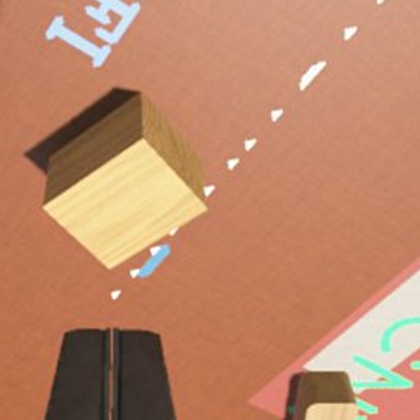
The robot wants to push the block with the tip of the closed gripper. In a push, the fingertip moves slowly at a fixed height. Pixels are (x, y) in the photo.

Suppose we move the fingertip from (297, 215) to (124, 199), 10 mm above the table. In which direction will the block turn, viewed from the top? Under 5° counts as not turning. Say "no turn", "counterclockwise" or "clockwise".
clockwise

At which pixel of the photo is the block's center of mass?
(125, 181)

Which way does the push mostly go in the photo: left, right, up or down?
left
